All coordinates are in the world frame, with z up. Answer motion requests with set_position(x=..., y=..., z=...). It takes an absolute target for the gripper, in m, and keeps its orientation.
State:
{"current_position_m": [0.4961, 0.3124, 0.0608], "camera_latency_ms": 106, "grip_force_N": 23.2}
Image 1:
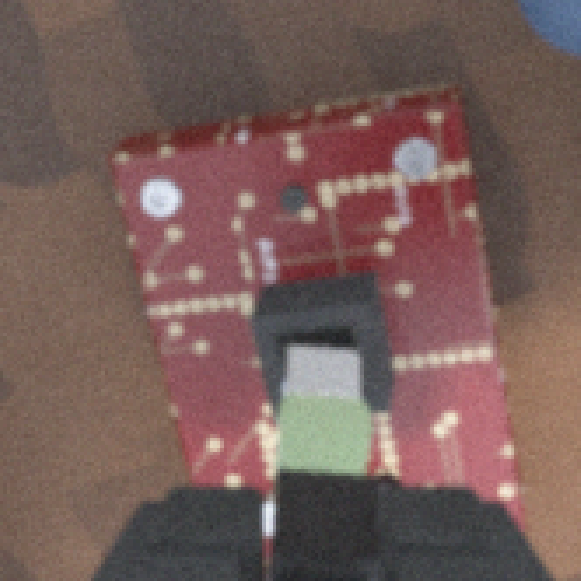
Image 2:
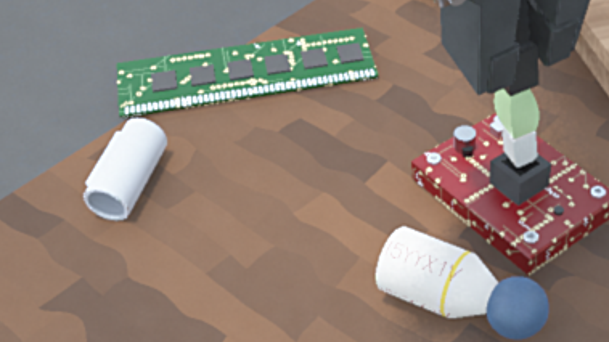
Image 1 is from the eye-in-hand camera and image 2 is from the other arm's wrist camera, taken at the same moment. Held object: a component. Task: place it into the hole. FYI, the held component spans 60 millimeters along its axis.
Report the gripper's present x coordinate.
0.4961 m

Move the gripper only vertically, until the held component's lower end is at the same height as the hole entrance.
set_position(x=0.4961, y=0.3124, z=0.0593)
